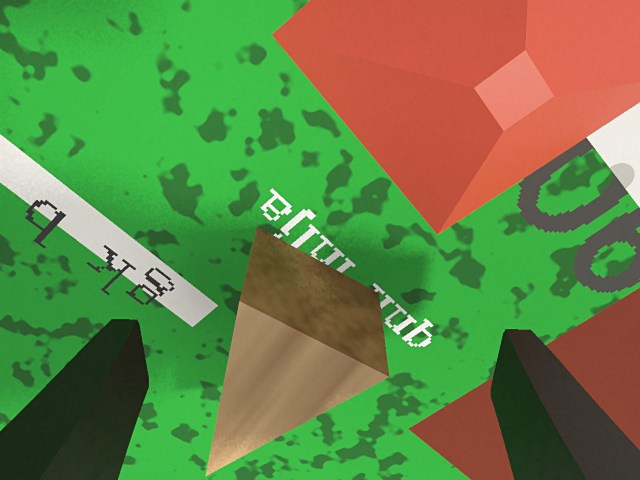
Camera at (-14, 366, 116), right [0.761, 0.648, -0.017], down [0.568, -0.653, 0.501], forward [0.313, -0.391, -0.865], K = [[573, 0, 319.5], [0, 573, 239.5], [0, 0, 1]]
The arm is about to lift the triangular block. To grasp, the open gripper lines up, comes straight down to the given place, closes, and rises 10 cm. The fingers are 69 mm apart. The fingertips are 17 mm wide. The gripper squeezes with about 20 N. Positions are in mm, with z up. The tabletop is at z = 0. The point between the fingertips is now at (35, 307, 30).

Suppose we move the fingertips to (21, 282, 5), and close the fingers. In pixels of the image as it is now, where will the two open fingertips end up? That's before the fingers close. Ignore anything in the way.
(72, 314) and (354, 322)

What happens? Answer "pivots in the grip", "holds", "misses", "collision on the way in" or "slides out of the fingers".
collision on the way in
